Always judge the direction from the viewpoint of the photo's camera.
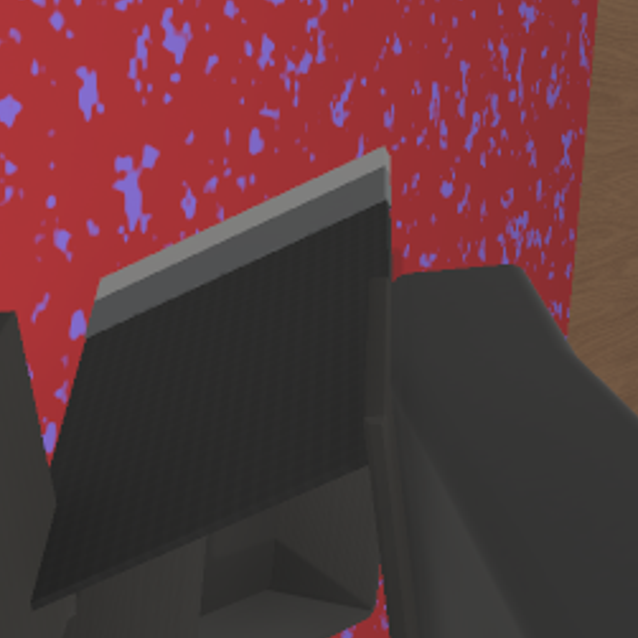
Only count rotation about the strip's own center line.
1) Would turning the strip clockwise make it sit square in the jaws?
Yes

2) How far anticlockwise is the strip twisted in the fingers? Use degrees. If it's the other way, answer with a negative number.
+22
